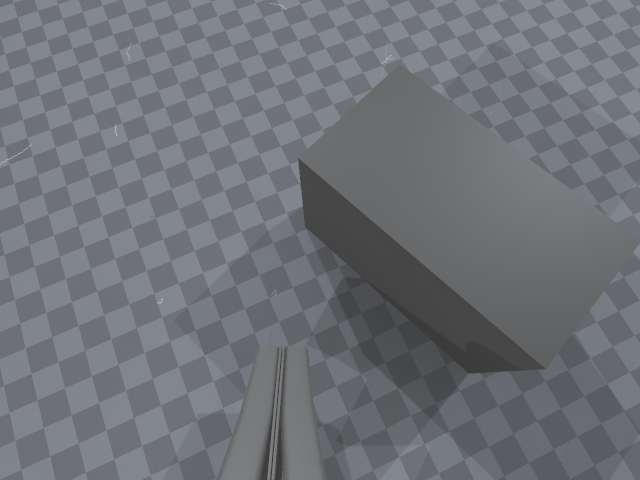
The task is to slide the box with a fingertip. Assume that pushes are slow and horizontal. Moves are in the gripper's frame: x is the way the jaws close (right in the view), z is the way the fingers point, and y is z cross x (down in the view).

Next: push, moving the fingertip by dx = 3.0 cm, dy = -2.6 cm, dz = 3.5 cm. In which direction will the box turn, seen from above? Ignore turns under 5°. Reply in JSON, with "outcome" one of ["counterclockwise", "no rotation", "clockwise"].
{"outcome": "clockwise"}

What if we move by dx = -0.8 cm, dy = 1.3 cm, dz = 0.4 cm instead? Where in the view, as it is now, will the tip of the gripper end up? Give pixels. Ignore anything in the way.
[261, 384]

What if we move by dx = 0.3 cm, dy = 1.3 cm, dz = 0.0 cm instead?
[296, 394]
